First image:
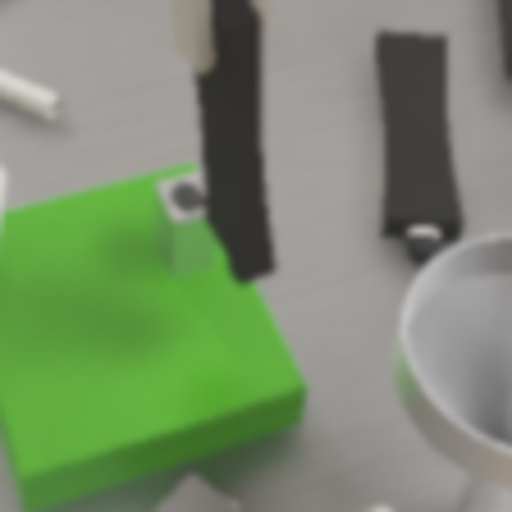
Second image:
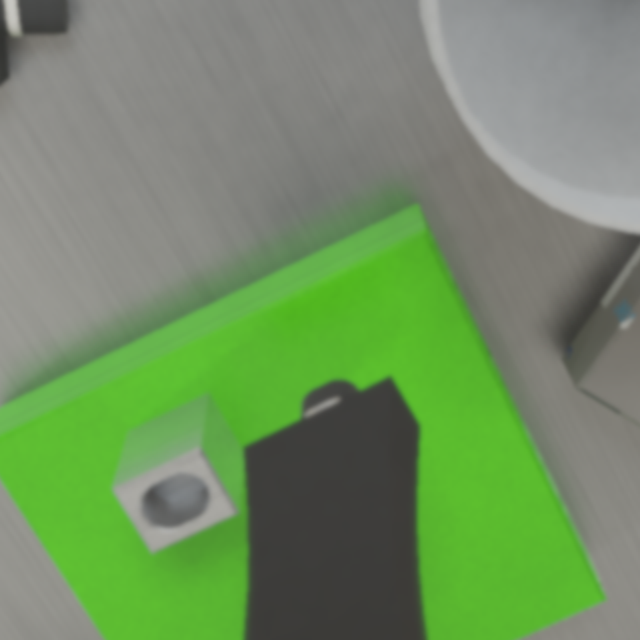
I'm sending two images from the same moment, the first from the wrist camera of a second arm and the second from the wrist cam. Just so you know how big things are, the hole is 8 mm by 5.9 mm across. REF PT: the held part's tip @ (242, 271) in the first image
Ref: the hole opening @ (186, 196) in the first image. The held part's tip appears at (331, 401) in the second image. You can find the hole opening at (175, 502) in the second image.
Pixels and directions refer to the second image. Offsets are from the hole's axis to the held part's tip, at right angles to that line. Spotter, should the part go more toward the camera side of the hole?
No
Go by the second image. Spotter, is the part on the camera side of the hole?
Yes
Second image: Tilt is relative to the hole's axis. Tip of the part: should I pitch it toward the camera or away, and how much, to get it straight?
Away, 7°
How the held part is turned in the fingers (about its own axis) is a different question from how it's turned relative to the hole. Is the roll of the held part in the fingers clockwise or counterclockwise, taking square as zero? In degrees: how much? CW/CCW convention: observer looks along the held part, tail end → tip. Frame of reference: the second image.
13° clockwise
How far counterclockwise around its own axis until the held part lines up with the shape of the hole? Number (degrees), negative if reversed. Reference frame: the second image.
-2
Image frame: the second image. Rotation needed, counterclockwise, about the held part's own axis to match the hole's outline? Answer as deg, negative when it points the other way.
-2
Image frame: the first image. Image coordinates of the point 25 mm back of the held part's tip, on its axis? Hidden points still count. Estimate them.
(234, 181)
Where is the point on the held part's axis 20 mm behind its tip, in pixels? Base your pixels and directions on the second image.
(332, 495)
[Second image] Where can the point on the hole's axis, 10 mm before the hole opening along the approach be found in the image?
(168, 541)
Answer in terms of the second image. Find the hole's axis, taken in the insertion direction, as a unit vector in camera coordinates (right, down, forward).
[-0.06, -0.38, 0.92]
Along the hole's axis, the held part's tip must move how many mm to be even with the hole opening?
0.5 mm
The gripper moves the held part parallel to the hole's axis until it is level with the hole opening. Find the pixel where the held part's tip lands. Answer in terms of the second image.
(331, 399)
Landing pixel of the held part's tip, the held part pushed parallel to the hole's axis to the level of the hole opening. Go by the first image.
(242, 273)
